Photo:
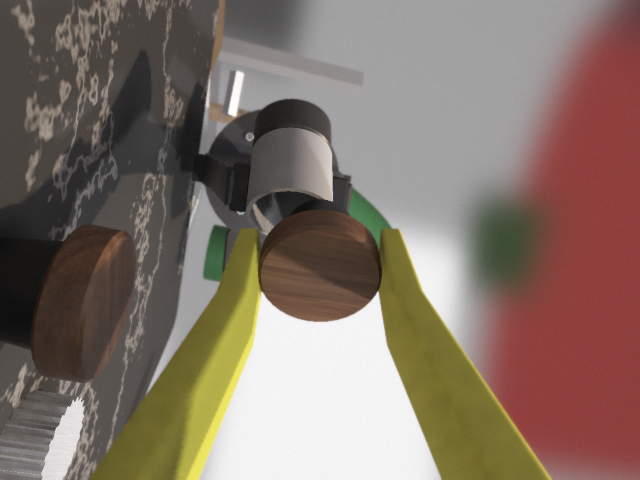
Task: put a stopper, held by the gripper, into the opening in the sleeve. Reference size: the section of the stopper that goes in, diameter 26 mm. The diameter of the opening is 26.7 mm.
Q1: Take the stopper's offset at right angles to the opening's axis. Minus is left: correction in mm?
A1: -10.3 mm

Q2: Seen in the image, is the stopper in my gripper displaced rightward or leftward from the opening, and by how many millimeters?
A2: Rightward, 10.3 mm

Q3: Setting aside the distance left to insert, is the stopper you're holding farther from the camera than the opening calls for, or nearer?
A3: Farther

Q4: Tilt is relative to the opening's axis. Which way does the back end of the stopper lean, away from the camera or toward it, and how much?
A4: Toward the camera, 23 degrees.
